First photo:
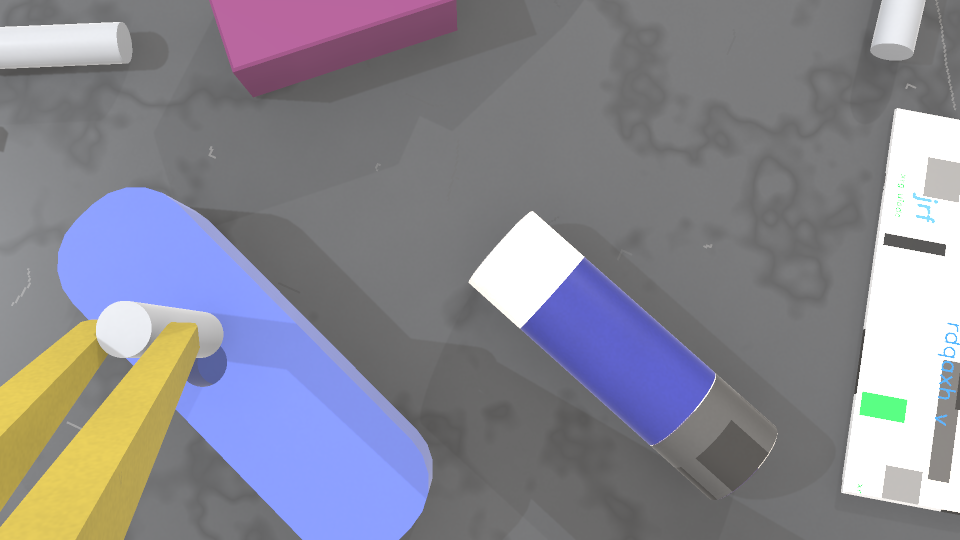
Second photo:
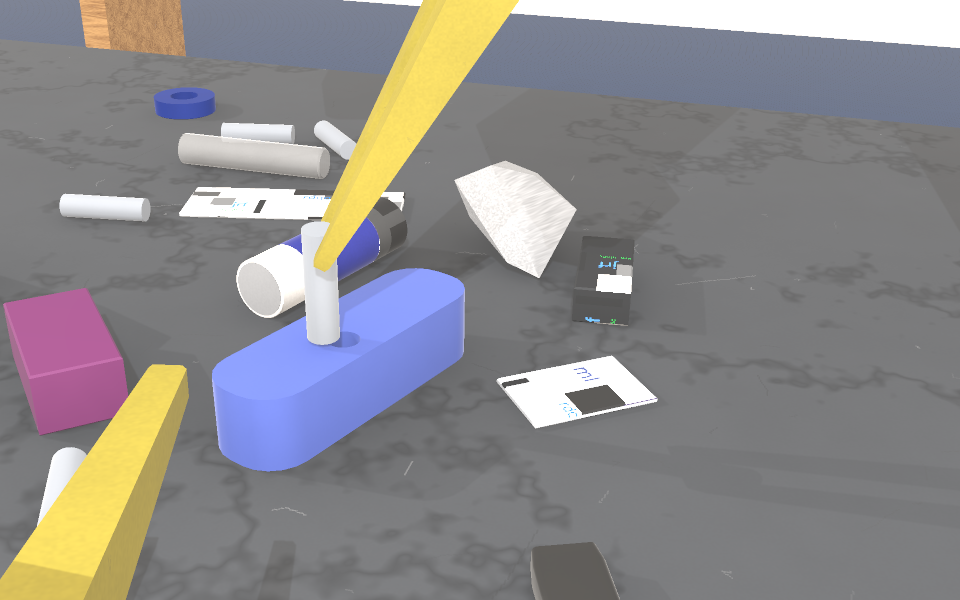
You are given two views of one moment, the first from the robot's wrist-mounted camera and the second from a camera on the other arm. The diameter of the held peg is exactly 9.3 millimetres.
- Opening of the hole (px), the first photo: [203, 363]
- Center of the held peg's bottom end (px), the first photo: [200, 334]
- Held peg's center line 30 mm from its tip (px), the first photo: [134, 329]
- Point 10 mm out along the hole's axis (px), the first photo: [187, 363]
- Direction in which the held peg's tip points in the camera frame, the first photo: [0.05, 0.10, 0.99]
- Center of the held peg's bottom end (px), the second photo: [323, 336]
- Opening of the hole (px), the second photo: [343, 339]
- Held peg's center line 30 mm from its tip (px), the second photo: [319, 241]
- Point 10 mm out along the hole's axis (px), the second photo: [342, 308]
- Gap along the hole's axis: 1.6 mm
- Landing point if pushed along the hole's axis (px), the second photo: [323, 341]
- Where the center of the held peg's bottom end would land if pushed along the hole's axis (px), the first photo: [203, 335]

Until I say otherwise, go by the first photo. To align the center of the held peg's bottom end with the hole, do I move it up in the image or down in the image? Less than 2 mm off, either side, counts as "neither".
Down

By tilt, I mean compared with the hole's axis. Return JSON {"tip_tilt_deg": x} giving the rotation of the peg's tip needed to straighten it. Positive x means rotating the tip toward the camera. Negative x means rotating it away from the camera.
{"tip_tilt_deg": -4}
